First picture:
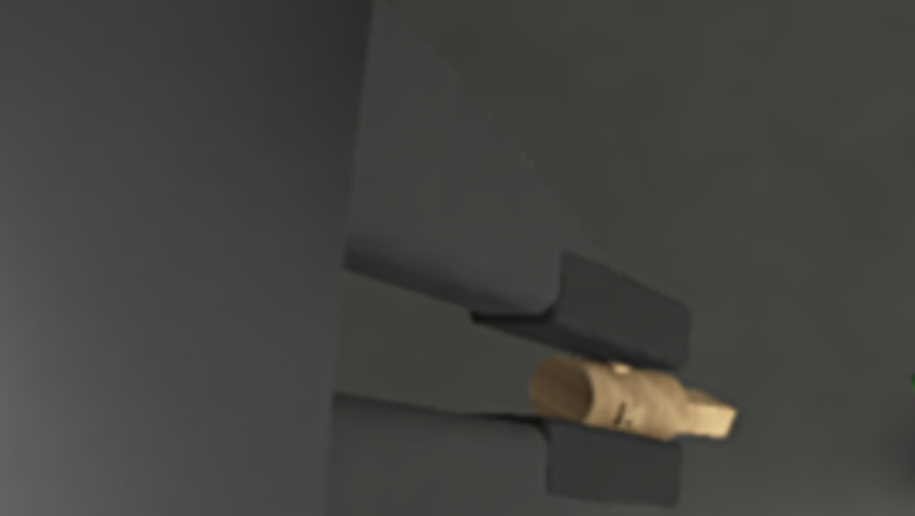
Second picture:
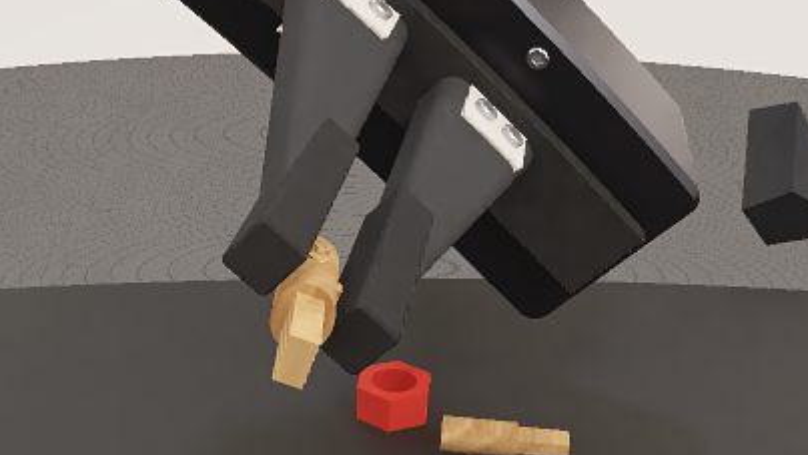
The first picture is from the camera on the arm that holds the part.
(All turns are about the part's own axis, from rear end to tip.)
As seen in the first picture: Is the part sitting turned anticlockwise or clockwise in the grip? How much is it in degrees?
23 deg clockwise
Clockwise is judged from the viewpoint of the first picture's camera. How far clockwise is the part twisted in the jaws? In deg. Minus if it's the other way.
23
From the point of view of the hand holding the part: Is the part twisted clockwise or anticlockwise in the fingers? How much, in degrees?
23 deg clockwise
